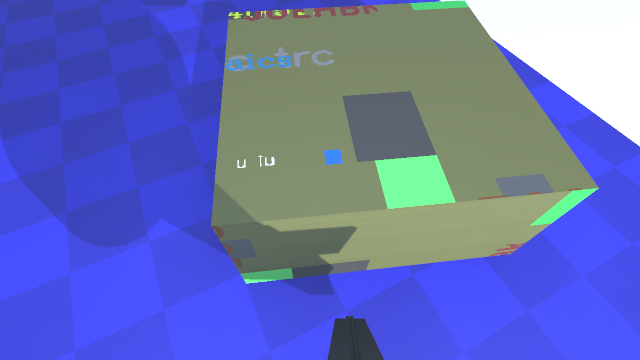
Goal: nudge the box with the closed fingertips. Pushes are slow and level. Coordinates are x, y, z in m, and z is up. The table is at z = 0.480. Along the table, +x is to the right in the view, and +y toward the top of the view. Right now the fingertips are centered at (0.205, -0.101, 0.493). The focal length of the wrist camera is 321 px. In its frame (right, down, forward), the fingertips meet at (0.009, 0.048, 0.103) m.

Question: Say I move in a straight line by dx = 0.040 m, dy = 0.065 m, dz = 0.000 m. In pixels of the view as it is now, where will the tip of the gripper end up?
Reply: (431, 167)

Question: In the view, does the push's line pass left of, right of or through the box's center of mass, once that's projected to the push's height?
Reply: Right of it

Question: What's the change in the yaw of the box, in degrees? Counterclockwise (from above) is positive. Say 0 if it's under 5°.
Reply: 28
